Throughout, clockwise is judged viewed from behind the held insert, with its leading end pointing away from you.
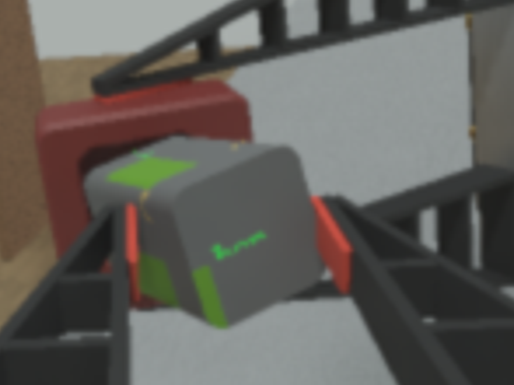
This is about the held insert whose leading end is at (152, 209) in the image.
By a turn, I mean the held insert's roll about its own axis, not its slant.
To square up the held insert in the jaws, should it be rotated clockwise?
Yes

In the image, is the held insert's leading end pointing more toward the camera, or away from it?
Away
